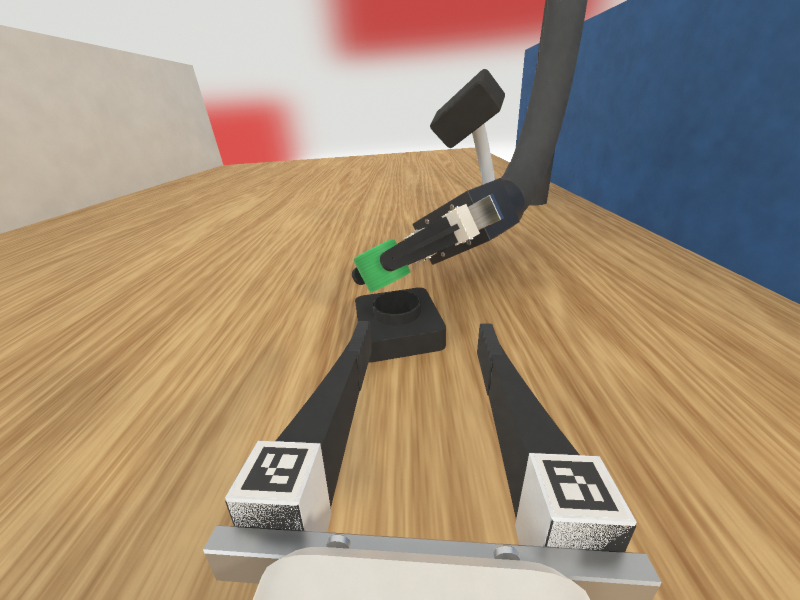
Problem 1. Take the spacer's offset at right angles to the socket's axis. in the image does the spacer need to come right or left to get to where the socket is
right

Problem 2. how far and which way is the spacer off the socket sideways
3.6 mm left

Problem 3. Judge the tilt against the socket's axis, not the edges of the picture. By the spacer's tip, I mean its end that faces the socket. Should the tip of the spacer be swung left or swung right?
It should be swung left.

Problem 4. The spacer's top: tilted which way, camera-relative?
Away from the camera.

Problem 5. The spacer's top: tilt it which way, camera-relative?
Toward the camera.
